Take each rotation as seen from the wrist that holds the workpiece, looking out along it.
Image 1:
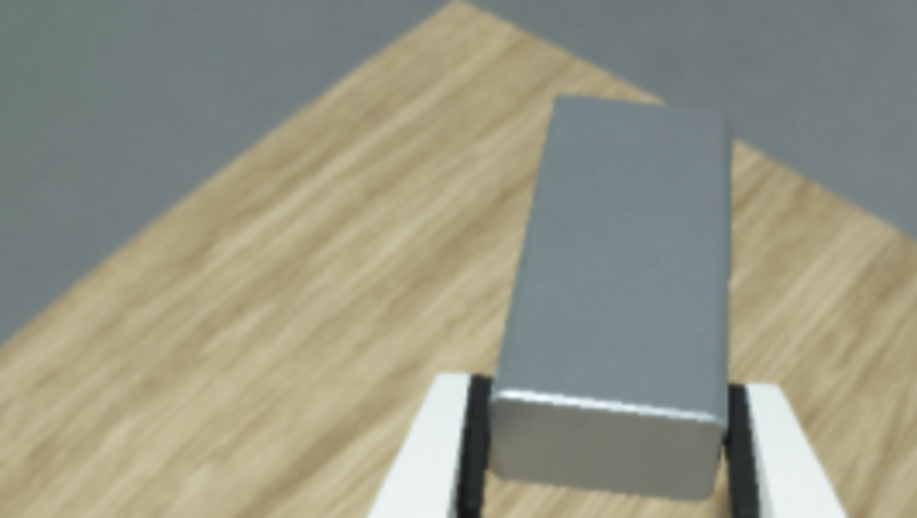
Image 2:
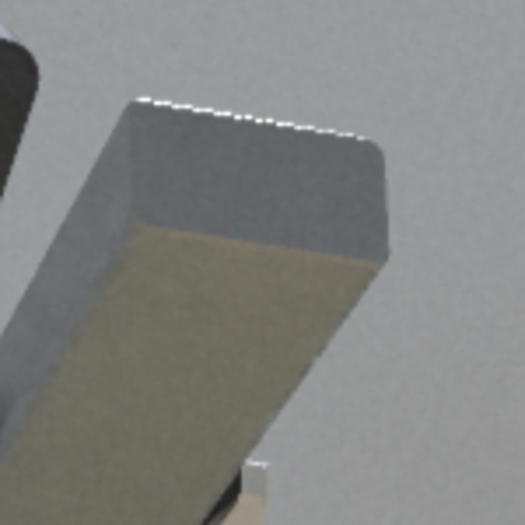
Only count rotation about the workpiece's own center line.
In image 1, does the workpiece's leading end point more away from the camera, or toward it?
away
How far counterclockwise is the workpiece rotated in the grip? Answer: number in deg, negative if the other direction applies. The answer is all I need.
-2
